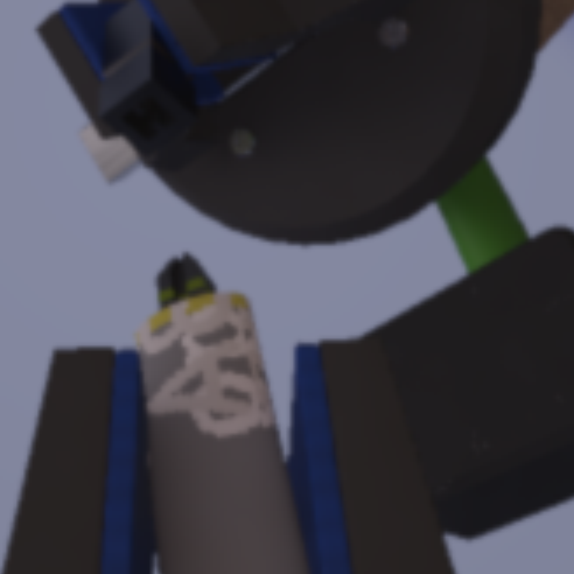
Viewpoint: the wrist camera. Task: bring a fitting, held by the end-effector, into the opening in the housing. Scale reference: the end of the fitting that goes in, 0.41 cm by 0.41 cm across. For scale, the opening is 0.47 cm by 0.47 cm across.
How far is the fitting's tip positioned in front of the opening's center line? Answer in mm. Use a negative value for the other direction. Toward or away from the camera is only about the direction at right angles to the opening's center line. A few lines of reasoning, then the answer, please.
Leading end at (182, 260), opening at (148, 119)
Gap along the axis ≈ 25.8 mm
Pushed straight in, it lands at (174, 97)
Its miss has a component of 20.7 px toward the viewer
Scale that way ≈ 7.01 px/mm
Offset = 20.7 / 7.01 = 3.0 mm
=> +3.0
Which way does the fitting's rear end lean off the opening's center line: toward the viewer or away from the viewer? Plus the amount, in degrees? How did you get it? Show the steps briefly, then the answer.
If it were straight, the fitting would be seen about 46° from end-on
It's seen about 52° from end-on
Its rear end leans 52 - 46 = 6° away from the viewer, so its leading end points toward the viewer
=> Away, 6 degrees
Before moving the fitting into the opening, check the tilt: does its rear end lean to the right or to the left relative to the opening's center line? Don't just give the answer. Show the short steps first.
Leading end at (182, 260)
20 mm back along its center line: (217, 475)
If it were straight, that would be at (193, 462)
The difference has a component of 24.1 px to the right
At about 13.8 px/mm, that's 24.1 / 13.8 = 1.7 mm
Its rear end leans asin(1.7 / 20) = 5° that way, so its leading end points to the left
=> Right
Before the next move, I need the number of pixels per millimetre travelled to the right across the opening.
8.5
